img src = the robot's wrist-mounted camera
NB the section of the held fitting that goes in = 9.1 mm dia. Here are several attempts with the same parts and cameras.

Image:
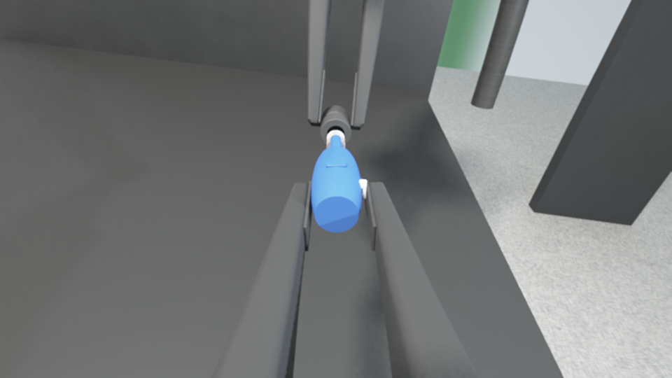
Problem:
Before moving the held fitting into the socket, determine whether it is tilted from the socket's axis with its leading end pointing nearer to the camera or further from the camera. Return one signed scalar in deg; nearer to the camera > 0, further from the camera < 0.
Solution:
0

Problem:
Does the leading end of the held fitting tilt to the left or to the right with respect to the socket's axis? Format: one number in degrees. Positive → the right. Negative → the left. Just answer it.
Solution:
0

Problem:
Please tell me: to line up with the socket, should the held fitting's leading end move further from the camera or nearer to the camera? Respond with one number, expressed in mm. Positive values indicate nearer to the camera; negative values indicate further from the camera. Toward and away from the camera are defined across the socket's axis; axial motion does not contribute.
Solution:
0.0

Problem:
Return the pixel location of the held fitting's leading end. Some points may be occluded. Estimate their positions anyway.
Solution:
[335, 138]

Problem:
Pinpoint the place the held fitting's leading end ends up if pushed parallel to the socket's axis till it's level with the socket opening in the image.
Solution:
[335, 134]

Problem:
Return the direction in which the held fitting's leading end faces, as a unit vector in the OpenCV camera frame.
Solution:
[-0.01, -0.52, 0.86]

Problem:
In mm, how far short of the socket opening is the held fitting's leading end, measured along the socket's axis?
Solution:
5.9 mm

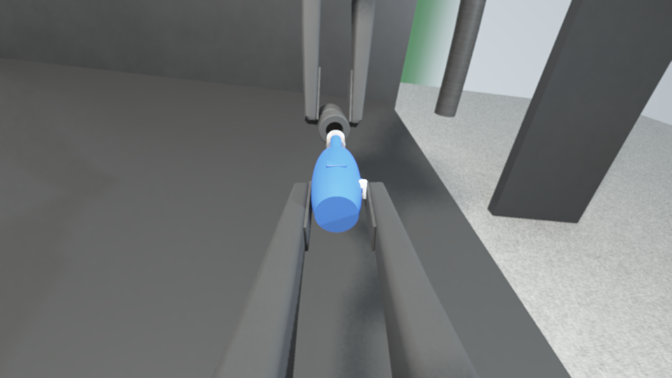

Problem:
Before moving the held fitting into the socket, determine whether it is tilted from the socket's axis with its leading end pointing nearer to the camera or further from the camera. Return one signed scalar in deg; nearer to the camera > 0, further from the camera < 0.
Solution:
0

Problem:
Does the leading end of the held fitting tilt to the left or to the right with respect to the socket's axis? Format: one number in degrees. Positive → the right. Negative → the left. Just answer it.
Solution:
+7

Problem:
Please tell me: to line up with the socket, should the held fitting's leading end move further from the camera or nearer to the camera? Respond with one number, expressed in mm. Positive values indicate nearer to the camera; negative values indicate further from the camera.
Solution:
+2.1

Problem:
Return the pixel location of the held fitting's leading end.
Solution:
[335, 138]

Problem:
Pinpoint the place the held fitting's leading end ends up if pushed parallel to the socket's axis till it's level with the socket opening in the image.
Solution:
[334, 134]

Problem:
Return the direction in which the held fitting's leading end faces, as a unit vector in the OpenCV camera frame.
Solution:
[-0.01, -0.52, 0.86]

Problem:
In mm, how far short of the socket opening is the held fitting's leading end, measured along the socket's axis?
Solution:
5.6 mm
